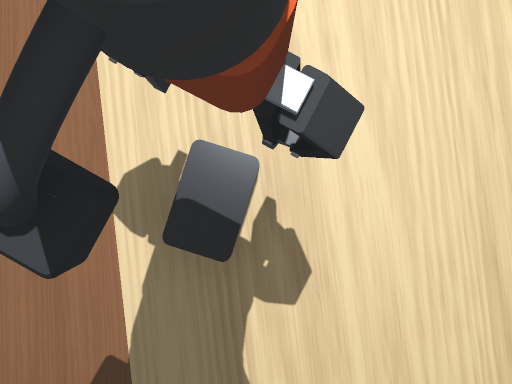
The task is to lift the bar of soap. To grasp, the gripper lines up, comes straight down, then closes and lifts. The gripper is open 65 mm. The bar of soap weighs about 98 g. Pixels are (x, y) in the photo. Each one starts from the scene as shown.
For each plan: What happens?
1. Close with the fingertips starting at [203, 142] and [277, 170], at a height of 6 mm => A finger hits the bar of soap on the way in.
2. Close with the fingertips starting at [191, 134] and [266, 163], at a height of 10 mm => It's held firmly, and lifts cleanly.
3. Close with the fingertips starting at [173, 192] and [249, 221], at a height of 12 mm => It's held firmly, and lifts cleanly.
